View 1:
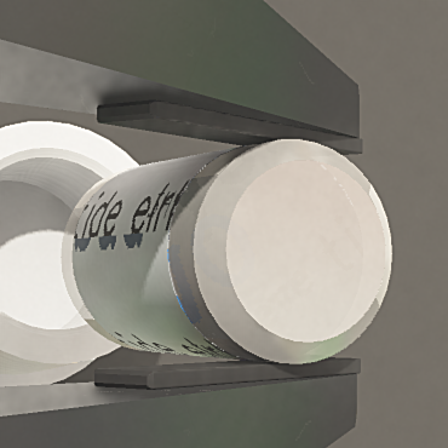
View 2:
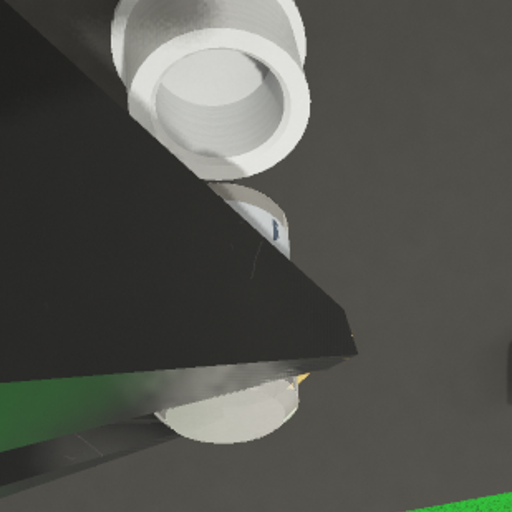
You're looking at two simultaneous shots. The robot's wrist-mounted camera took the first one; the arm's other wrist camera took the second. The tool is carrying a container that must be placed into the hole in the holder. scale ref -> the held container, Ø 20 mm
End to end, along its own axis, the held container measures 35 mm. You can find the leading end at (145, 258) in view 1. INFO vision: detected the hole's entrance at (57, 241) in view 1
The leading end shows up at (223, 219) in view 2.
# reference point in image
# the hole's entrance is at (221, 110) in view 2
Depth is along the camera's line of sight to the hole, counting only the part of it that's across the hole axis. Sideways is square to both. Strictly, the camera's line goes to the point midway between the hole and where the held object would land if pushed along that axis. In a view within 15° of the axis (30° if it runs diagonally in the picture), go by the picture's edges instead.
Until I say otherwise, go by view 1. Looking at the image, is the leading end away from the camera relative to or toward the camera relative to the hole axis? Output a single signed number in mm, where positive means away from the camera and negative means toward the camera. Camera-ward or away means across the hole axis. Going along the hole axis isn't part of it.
0.1

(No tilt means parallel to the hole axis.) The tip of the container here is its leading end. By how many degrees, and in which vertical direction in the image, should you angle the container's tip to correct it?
7° down

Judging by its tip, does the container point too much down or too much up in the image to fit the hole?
up

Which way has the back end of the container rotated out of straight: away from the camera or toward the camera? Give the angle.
Toward the camera, 3°

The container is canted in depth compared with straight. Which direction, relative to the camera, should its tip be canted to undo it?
Toward the camera
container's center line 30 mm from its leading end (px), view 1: (280, 252)
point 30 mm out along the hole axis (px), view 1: (163, 195)
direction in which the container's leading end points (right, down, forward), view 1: [-0.63, 0.00, 0.77]
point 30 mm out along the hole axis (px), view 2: (244, 241)
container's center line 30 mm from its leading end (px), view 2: (225, 383)
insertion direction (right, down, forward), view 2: [-0.22, -0.82, 0.53]
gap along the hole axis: 19.9 mm
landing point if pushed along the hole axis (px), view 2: (209, 136)
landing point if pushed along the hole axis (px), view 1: (77, 283)

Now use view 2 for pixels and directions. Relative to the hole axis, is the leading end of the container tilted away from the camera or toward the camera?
toward

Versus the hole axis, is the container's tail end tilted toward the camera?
no
